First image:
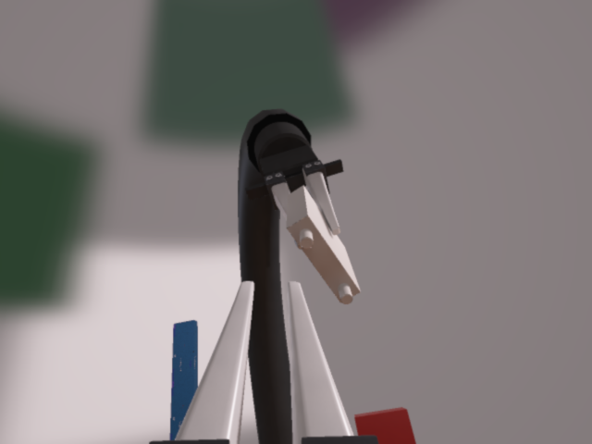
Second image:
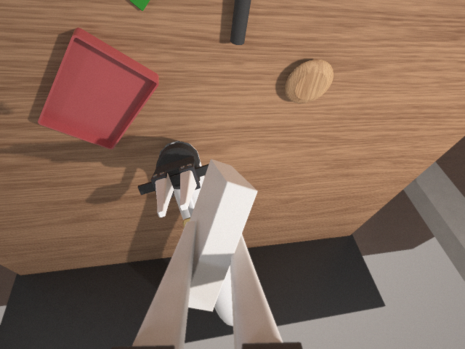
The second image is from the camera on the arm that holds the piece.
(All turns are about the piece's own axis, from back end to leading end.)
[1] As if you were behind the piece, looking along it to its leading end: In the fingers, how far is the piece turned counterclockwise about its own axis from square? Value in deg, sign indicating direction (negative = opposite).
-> -18

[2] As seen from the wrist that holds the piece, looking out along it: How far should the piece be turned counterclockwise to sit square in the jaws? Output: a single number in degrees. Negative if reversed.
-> 18

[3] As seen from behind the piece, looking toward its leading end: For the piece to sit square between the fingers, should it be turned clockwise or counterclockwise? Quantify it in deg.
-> Counterclockwise, 18 degrees

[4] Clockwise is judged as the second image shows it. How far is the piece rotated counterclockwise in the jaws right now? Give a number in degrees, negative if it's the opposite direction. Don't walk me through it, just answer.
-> -18
